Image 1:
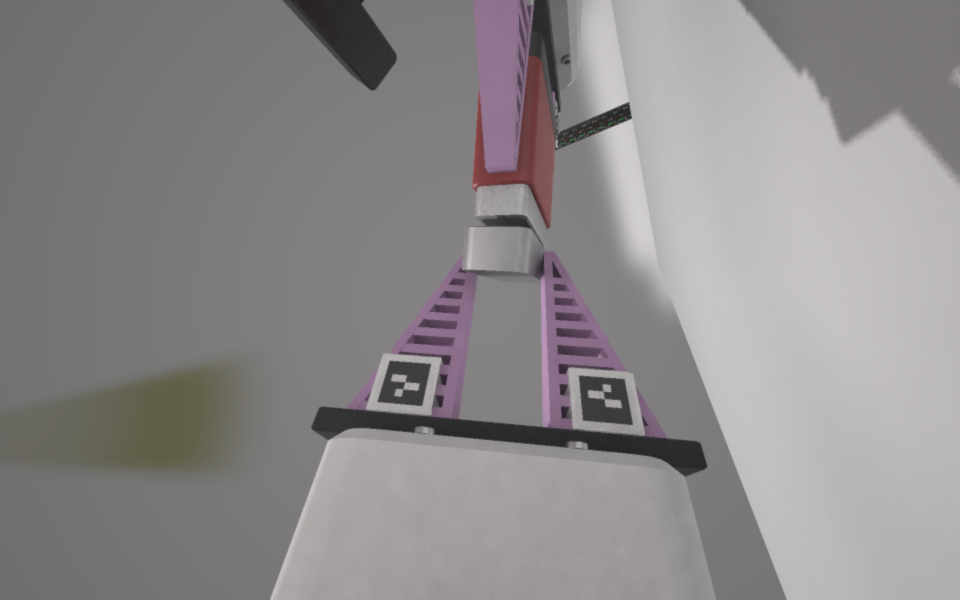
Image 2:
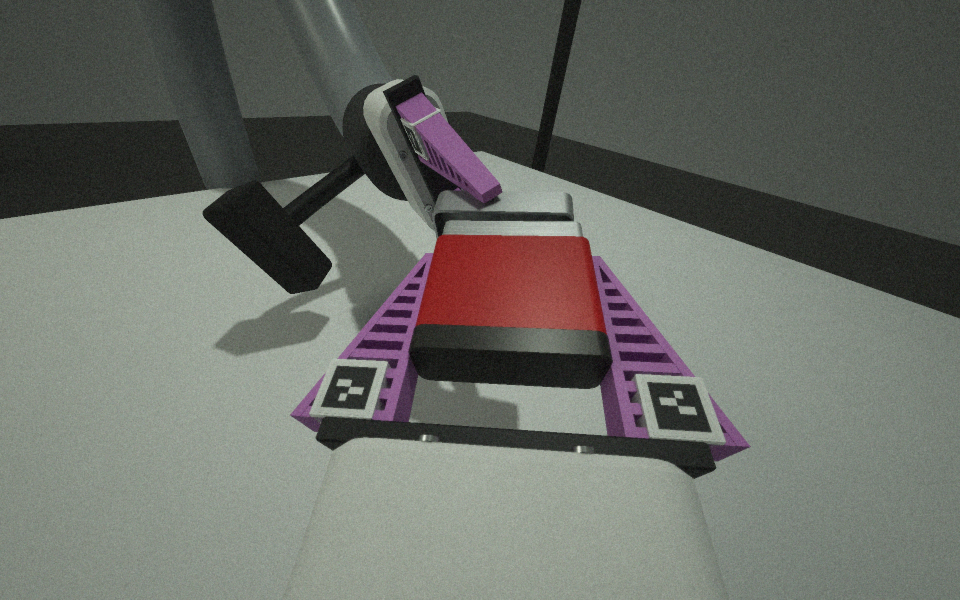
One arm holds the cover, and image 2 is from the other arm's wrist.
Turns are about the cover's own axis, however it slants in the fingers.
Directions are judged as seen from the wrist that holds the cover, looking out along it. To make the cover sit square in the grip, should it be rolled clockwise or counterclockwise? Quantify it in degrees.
Clockwise, 13°
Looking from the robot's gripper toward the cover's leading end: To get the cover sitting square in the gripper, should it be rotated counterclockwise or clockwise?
Clockwise
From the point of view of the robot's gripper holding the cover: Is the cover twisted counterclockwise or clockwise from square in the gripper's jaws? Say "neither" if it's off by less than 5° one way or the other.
Counterclockwise
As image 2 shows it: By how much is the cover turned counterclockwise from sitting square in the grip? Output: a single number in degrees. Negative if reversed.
-13
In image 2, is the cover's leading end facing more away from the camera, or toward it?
Toward
